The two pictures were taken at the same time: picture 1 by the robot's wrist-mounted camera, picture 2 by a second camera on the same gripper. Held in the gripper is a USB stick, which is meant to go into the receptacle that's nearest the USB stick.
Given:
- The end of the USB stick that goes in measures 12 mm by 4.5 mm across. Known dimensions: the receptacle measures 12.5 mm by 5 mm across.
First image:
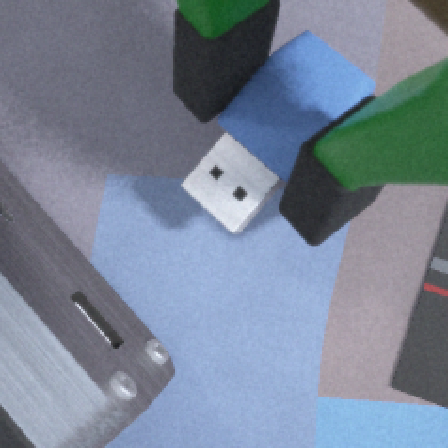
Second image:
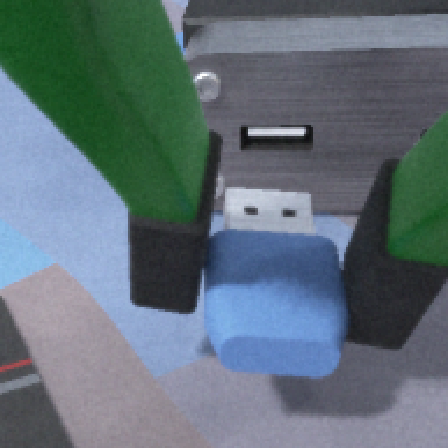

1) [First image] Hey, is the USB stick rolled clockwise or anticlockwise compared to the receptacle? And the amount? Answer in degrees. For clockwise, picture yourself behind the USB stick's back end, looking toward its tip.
Clockwise, 8 degrees
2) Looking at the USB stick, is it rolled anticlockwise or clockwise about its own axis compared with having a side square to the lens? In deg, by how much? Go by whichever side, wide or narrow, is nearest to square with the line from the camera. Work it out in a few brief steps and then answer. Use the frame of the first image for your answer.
Across its tip, its midline runs from x=183, y=186 to x=235, y=234
Square to the camera, that would run from x=181, y=186 to x=236, y=233
So it's rolled about 13° clockwise
Answer: Clockwise, 13 degrees
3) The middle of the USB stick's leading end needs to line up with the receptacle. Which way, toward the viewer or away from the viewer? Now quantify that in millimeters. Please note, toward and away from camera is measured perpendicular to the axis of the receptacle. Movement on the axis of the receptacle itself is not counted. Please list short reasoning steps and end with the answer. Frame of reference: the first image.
The first image: tip at x=209, y=210, receptacle at x=97, y=319
The second image: tip at x=266, y=202, receptacle at x=276, y=138
Let g be the gap along the axis, d the offset away from the first image's camera, and s the offset downward in the first image
s ≈ -0.3 mm
In the first image it looks 25.4 mm out along the axis: 0.9 g + 0.43 d = 25.4
In the second image it looks 9.2 mm out along the axis: 0.43 g + 0.89 d + 0.16 s = 9.2
Solving: g = 30.2 mm, d = -4.2 mm
Answer: Away, 4.2 mm
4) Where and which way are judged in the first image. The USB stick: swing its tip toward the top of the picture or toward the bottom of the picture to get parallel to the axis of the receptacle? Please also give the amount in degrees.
Up, 5 degrees
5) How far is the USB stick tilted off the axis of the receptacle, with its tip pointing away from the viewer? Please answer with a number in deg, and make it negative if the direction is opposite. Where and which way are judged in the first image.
-6
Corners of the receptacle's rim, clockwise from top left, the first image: x=69, y=296, x=79, y=290, x=124, y=341, x=115, y=349
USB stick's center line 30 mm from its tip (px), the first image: x=329, y=70
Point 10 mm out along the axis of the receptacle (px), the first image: x=134, y=283
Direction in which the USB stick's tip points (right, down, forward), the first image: [-0.63, 0.76, 0.14]
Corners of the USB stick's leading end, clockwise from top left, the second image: x=226, y=186, x=310, y=192, x=305, y=217, x=223, y=212
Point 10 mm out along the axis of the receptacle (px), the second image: x=273, y=164
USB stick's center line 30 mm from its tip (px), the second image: x=277, y=342
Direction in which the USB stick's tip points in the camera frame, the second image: [0.06, -0.64, 0.77]
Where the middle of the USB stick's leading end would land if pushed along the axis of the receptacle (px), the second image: x=276, y=115
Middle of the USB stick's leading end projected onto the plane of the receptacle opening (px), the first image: x=88, y=325
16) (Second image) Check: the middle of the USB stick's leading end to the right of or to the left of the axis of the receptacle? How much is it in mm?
Left, 0.5 mm
